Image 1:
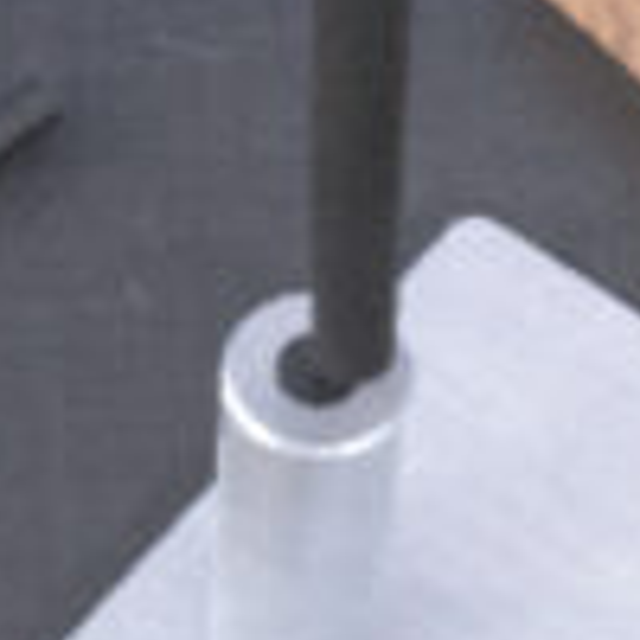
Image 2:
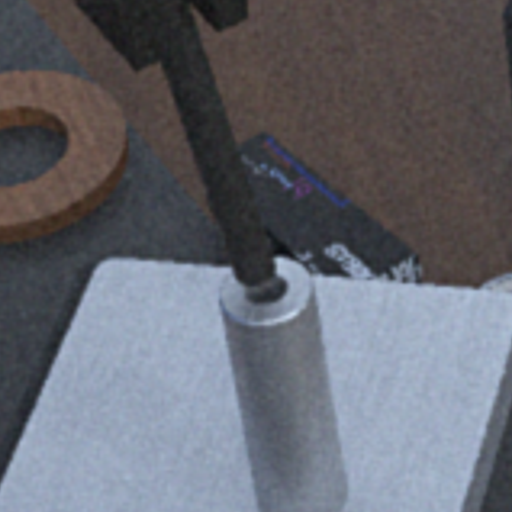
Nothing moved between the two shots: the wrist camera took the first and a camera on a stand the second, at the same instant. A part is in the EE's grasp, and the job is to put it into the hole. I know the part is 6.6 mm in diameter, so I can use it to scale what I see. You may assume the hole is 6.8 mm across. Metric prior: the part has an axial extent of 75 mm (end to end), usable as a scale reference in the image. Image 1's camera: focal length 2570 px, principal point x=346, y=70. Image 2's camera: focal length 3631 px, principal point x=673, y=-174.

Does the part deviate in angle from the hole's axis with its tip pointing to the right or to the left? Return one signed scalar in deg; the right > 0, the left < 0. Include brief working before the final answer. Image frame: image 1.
Tip at x=352, y=351
30 mm back along its center line: x=360, y=64
If it were straight, that would be at x=381, y=104
The difference has a component of 24.3 px to the left
At about 15.12 px/mm, that's 24.3 / 15.12 = 1.6 mm
Its upper end leans asin(1.6 / 30) = 3° that way, so its tip points to the right
Answer: +3
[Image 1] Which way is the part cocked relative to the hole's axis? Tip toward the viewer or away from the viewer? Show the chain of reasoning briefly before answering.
If it were straight, the part would be seen about 33° from end-on
It's seen about 39° from end-on
Its upper end leans 39 - 33 = 6° away from the viewer, so its tip points toward the viewer
Answer: toward
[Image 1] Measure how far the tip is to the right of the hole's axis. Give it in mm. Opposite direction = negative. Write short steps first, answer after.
Tip at x=352, y=351, hole at x=318, y=369
Gap along the axis ≈ 2.0 mm
Pushed straight in, it lands at x=351, y=365
Its miss has a component of 32.2 px to the right
Scale that way ≈ 13.28 px/mm
Offset = 32.2 / 13.28 = 2.4 mm
Answer: +2.4
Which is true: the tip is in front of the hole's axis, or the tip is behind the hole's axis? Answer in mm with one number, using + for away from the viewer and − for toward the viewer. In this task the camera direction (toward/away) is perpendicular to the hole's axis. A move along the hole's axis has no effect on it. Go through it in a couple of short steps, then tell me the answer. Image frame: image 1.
Image 1: tip at x=352, y=351, hole at x=318, y=369
Image 2: tip at x=255, y=270, hole at x=265, y=289
Let g be the gap along the axis, d the offset away from image 1's camera, and s the offset to the right in image 1
s ≈ 2.4 mm
In image 1 it looks 1.6 mm out along the axis: 0.53 g + 0.85 d - 0.01 s = 1.6
In image 2 it looks 3.1 mm out along the axis: 0.73 g - 0.12 d + 0.67 s = 3.1
Solving: g = 2.1 mm, d = 0.6 mm
Answer: +0.6
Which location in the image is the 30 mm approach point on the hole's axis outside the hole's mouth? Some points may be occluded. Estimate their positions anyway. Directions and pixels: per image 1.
x=341, y=127
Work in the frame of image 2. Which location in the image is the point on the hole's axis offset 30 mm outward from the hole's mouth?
x=239, y=140
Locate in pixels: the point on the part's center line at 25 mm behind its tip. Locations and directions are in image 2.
x=217, y=158
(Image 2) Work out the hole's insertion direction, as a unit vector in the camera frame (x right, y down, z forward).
[0.06, 0.80, 0.60]
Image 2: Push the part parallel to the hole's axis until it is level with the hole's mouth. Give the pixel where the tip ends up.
x=257, y=280
